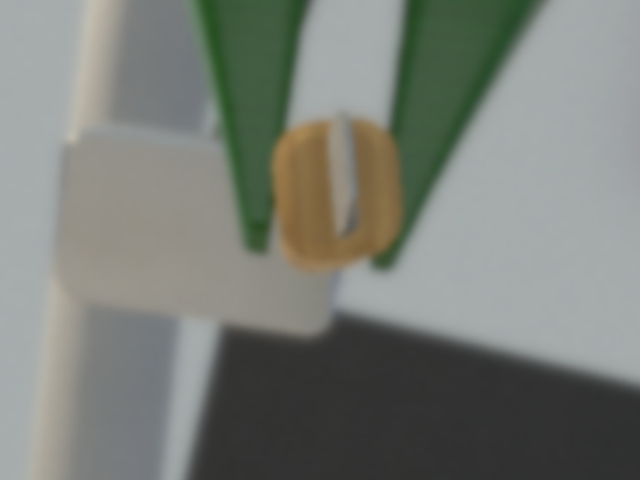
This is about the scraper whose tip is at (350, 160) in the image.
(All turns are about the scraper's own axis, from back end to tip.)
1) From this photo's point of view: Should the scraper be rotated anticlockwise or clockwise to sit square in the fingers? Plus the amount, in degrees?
13° clockwise
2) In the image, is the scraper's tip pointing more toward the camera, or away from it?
Toward
